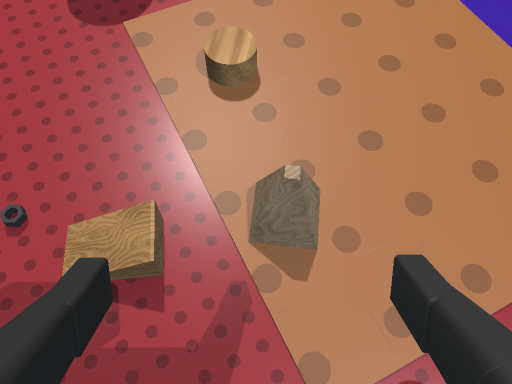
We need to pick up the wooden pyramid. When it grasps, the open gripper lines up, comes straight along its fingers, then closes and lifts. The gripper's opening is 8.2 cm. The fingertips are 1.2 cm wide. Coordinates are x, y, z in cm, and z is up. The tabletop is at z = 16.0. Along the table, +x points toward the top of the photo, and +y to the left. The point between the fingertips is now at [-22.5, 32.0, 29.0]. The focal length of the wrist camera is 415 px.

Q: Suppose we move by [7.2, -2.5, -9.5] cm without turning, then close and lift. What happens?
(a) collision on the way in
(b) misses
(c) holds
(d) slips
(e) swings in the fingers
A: d

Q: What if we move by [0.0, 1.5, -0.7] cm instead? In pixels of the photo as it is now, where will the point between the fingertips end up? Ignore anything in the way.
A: [203, 285]
